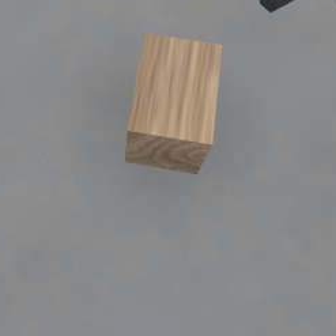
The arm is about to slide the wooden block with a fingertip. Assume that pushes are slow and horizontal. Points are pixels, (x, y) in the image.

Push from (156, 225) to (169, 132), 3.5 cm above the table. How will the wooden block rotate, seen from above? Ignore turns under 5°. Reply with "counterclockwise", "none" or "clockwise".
none

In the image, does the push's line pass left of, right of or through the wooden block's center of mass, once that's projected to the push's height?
Through it

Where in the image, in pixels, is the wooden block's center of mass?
(171, 105)

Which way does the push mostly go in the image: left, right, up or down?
up
